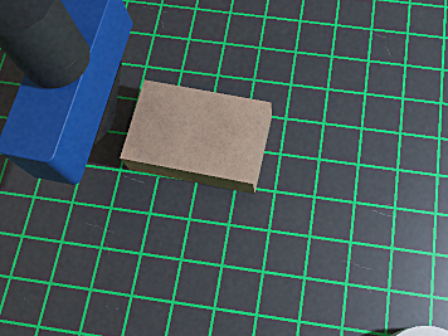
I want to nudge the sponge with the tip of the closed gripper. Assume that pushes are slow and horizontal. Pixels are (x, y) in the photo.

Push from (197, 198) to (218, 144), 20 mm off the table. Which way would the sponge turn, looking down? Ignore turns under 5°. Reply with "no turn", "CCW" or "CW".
CCW
